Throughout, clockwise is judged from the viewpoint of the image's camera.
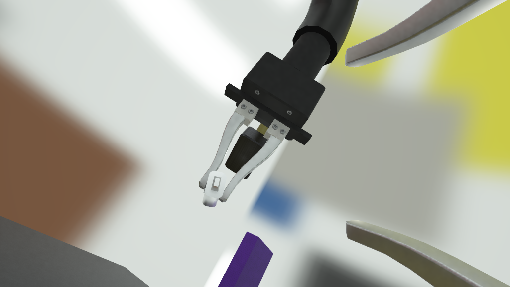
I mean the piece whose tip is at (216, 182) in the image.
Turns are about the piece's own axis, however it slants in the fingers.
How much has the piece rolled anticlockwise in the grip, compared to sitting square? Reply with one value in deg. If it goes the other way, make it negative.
21
